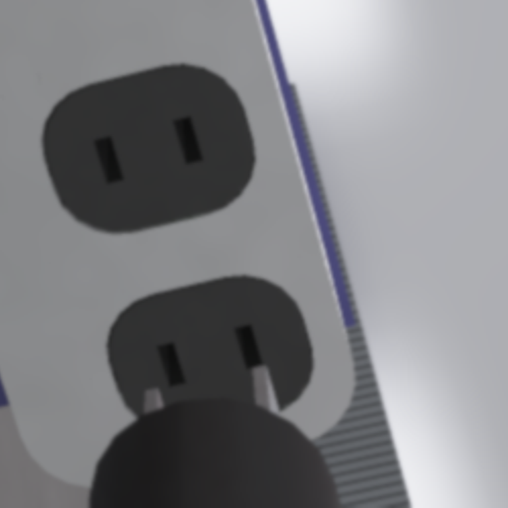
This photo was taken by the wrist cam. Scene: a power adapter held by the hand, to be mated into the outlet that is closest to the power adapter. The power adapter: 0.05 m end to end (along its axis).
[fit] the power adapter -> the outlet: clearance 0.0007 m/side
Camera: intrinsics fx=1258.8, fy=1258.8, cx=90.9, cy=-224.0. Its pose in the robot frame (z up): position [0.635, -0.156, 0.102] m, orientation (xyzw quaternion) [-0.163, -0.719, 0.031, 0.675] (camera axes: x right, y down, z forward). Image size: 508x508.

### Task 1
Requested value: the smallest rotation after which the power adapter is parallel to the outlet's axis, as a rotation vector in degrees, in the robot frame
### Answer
[0, -2, 0]

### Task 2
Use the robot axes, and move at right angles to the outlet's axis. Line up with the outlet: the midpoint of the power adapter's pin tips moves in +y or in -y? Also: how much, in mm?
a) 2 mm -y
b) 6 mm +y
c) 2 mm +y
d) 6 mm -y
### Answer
d

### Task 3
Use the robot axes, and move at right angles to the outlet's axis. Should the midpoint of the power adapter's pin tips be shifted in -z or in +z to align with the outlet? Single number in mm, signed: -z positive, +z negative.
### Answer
6

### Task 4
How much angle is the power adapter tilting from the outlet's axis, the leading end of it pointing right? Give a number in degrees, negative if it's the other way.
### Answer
2

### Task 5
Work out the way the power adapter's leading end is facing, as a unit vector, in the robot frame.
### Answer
[-1.00, 0.00, 0.03]

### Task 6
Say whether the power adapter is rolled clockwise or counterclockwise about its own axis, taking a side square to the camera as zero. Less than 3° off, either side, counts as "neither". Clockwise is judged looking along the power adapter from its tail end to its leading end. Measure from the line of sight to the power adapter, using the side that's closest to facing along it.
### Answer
counterclockwise

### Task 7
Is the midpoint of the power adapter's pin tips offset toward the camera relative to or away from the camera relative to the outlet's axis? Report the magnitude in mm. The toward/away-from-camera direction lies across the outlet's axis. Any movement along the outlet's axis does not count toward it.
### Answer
5 mm away

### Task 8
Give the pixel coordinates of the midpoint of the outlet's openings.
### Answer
(148, 150)

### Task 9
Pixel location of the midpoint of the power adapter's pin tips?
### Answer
(212, 399)

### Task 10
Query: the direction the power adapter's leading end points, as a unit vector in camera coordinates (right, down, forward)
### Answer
[0.07, -0.20, 0.98]

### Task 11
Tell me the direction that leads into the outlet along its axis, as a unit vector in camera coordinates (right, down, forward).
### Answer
[0.04, -0.19, 0.98]

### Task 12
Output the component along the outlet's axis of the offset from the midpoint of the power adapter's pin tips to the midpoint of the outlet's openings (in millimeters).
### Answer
51

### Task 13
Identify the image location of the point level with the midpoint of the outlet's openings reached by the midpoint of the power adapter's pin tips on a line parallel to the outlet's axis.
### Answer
(193, 176)

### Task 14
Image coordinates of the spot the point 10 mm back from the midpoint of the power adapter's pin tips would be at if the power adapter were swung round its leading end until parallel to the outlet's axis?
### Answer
(217, 463)

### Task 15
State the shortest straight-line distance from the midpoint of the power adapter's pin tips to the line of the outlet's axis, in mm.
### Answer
8
